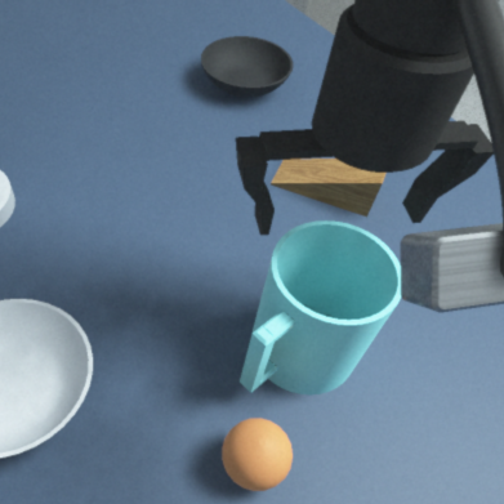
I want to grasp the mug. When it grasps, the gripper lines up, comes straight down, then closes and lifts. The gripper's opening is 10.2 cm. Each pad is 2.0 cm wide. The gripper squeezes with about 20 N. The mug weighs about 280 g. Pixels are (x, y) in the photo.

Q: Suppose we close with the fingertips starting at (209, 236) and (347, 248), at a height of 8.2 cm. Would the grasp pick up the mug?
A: No.
